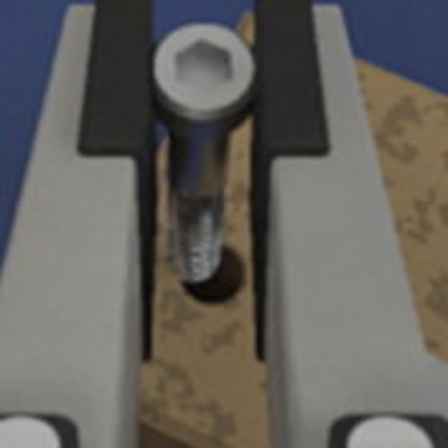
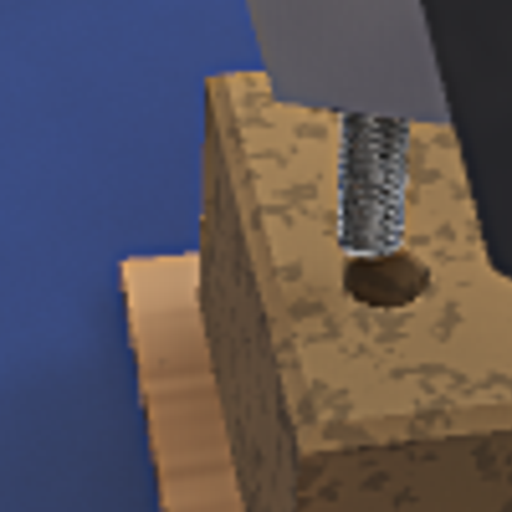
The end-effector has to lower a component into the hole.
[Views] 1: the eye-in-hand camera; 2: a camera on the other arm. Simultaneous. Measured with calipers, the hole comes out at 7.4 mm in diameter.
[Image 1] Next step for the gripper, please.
Swing the component's tail end 5° towards the camera, pivoting on its lower end. Move the component 2.2 mm right. Then push it straight in.
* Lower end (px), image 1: [192, 257]
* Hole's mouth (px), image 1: [211, 271]
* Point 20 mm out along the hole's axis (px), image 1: [214, 212]
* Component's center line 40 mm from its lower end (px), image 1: [203, 71]
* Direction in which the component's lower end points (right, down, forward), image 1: [-0.03, 0.46, 0.89]
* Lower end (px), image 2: [369, 239]
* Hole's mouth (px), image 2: [383, 276]
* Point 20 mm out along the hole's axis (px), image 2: [402, 100]
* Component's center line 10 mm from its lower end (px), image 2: [374, 145]
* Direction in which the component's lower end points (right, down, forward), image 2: [-0.06, 0.85, 0.53]
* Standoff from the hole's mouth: 5.5 mm
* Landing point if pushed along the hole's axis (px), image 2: [364, 285]
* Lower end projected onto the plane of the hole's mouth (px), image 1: [192, 272]
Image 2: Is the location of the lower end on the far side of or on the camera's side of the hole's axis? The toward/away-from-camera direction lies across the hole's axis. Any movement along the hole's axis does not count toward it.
Camera's side
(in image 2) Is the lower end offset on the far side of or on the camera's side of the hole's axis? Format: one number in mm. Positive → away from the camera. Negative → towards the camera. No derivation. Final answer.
-1.5
